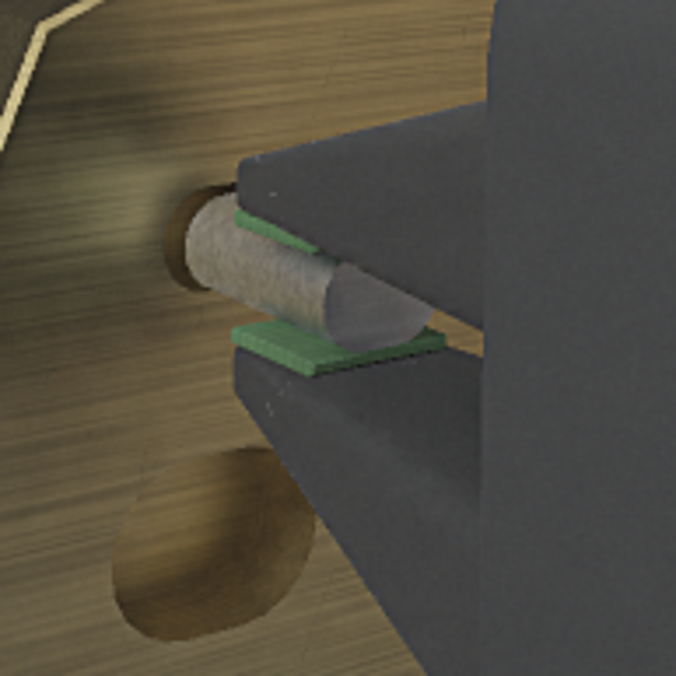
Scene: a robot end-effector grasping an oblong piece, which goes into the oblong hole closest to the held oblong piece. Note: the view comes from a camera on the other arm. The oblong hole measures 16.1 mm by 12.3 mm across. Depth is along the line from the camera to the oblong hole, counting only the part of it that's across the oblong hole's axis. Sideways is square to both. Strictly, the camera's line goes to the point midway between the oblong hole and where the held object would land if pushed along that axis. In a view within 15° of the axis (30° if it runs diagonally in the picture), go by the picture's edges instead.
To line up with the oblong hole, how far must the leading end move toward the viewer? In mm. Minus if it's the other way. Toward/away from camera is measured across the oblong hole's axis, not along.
-0.5
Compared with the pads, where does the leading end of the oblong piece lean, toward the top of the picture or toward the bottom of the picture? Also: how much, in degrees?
Up, 0.7 deg
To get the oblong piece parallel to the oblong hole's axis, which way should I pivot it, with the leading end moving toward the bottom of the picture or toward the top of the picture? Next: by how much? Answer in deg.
Down, 0.2 deg
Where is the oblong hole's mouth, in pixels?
[224, 236]
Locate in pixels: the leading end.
[241, 239]
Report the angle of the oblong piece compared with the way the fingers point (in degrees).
0.7 deg
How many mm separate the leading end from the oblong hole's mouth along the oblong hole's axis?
4.4 mm
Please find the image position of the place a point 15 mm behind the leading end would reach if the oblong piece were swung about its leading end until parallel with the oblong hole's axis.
[310, 266]
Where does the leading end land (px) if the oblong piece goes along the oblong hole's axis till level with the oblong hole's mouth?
[222, 231]
